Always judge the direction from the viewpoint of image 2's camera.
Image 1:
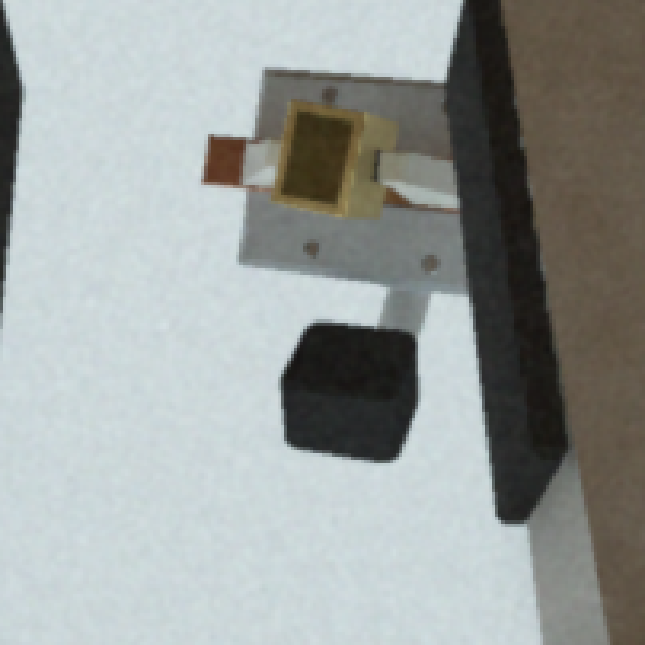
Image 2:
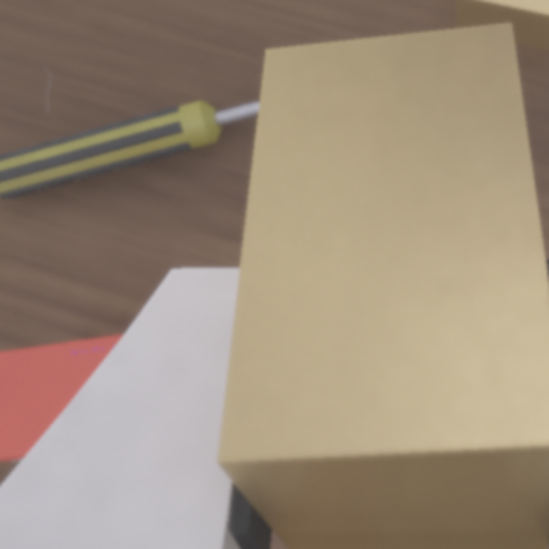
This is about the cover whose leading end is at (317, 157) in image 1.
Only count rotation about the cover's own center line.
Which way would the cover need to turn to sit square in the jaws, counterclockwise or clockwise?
clockwise
